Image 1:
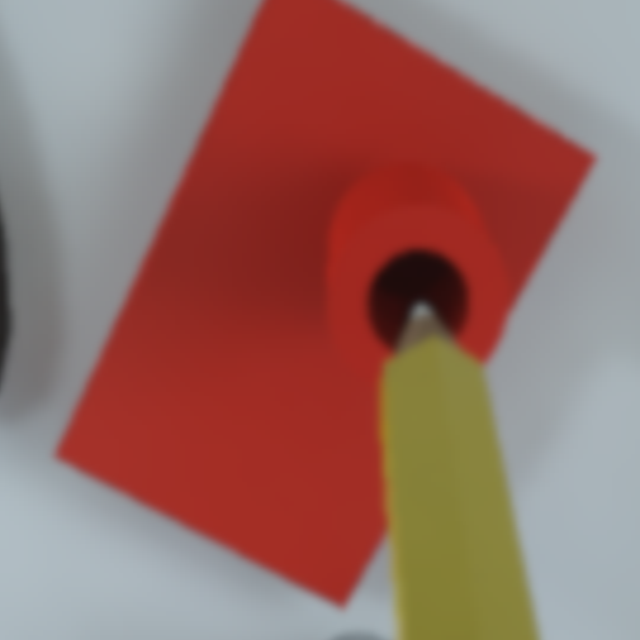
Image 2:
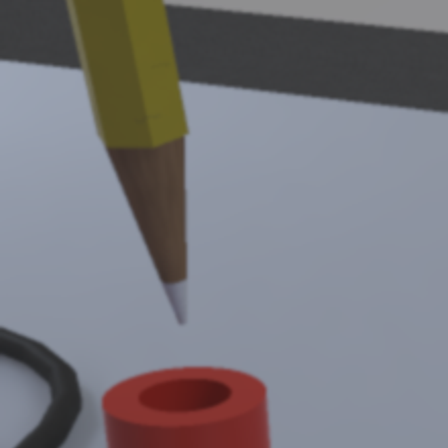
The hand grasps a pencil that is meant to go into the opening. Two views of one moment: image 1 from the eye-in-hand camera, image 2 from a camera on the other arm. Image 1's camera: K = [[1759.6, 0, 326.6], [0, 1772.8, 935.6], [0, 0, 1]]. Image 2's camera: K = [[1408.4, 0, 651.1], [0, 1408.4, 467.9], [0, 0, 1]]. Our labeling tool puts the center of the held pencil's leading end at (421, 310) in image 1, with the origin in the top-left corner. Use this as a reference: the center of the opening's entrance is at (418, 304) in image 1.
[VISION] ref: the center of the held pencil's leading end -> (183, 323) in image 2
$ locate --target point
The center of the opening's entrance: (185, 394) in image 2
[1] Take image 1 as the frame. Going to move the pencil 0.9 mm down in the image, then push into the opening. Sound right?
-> Not yet. Tilt the pencil's rear end 8 degrees up in the image, pivoting on its leading end. Then make that move, and slide it straight in.
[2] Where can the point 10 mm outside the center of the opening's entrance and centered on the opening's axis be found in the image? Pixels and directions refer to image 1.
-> (421, 321)
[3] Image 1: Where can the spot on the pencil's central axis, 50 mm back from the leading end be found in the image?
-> (447, 509)
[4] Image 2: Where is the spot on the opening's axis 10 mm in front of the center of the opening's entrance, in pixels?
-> (177, 318)
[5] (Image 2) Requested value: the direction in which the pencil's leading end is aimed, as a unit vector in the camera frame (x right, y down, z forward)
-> [0.02, 0.85, 0.53]
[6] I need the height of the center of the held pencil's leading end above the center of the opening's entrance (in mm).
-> 9.2 mm
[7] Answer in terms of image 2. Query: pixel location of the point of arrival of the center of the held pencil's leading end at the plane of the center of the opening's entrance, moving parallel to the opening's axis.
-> (190, 392)
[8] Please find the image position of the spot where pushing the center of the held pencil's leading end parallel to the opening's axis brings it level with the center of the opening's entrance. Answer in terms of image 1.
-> (417, 295)
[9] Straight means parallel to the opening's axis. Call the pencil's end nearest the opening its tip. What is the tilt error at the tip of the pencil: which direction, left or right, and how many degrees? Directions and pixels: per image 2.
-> Right, 6°
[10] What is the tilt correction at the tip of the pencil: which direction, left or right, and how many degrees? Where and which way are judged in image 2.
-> Left, 6°
